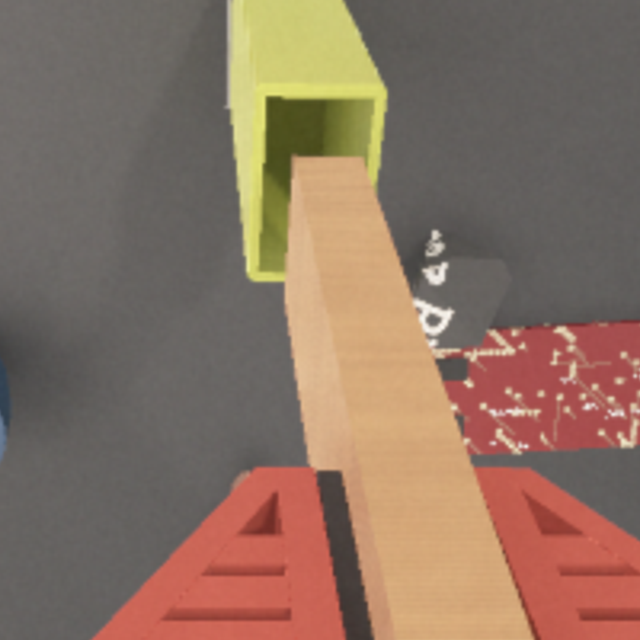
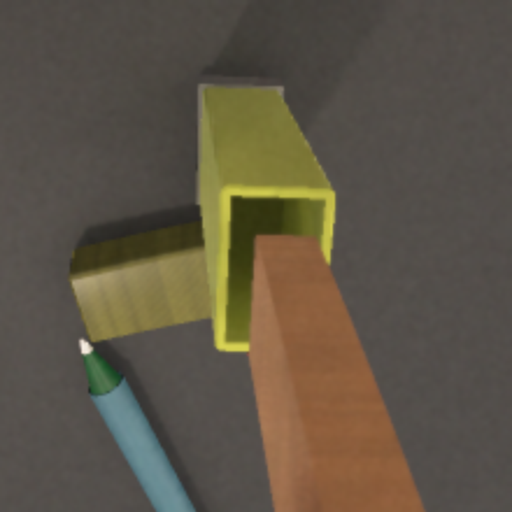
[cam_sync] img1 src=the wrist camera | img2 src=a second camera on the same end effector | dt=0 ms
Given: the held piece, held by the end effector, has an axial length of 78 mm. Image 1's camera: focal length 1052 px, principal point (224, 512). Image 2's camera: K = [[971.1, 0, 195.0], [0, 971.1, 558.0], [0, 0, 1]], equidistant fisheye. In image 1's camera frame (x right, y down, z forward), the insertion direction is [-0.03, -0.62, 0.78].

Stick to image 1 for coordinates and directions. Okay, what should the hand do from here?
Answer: It's lined up and straight, so guide it straight in.
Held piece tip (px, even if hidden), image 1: (321, 227)
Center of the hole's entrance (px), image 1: (313, 189)
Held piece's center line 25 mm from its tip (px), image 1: (345, 329)
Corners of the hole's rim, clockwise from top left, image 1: (266, 96), (375, 98), (356, 273), (258, 272)
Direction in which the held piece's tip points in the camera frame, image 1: [-0.02, -0.62, 0.78]
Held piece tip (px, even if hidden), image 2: (281, 295)
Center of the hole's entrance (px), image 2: (273, 272)
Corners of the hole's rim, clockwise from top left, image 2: (230, 195), (325, 199), (313, 345), (224, 343)
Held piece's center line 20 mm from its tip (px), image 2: (299, 363)
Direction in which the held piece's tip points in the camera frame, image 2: [-0.03, -0.62, 0.78]
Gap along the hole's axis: 9.9 mm
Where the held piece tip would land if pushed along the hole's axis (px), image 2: (274, 268)
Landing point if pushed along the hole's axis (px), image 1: (313, 195)
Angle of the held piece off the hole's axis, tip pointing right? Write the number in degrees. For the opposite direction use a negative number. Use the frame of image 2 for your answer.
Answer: 0
